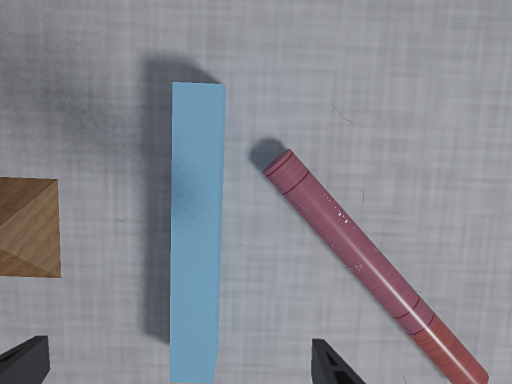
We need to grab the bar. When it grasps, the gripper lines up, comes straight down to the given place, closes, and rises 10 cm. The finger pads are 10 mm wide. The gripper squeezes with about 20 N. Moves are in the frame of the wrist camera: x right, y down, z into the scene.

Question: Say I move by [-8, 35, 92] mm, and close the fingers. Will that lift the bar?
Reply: Yes

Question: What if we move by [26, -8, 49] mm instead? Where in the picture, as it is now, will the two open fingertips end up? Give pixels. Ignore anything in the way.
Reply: [177, 285] and [367, 288]

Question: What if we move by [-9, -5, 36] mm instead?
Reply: [67, 302] and [273, 305]

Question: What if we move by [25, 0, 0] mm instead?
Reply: [141, 352] and [403, 355]

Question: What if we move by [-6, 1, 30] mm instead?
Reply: [70, 325] and [283, 328]
